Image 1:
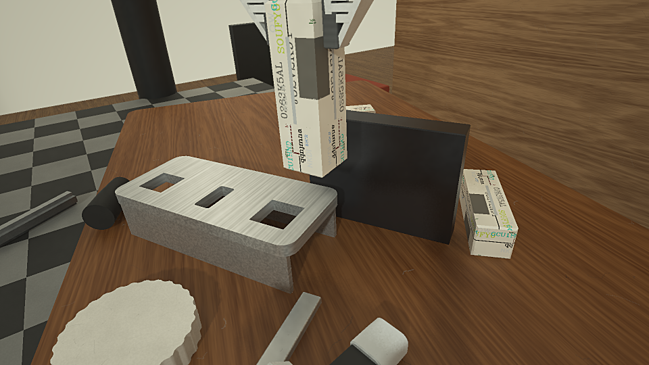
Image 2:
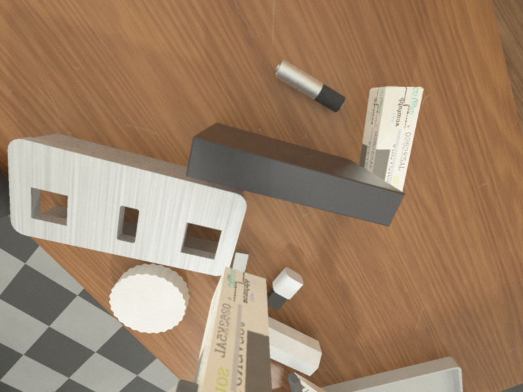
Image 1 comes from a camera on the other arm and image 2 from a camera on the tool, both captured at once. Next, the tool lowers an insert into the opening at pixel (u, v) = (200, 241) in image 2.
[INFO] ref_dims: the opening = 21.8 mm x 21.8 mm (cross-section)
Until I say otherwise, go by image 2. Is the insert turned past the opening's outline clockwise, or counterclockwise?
clockwise
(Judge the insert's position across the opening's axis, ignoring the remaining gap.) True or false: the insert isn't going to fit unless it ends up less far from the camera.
True
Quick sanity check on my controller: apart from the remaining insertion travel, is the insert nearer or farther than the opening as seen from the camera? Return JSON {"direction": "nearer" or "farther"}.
{"direction": "farther"}
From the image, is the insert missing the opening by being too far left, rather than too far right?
No
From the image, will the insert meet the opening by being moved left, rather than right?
Yes
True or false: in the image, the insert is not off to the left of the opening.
True
